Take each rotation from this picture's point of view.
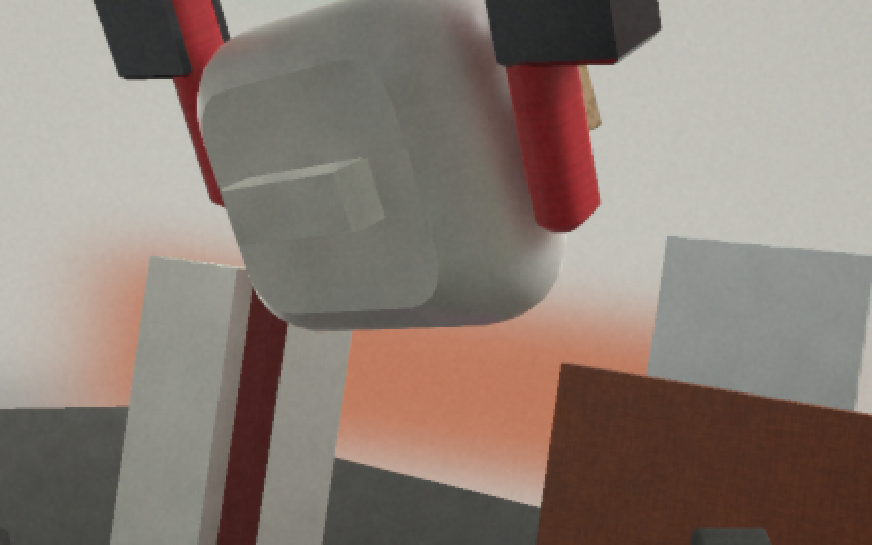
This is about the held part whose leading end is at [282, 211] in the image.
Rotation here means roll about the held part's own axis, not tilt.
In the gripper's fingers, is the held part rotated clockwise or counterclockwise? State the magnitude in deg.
9° counterclockwise

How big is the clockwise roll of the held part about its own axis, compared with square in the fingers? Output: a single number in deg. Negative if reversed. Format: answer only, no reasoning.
-9

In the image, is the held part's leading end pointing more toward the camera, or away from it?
toward
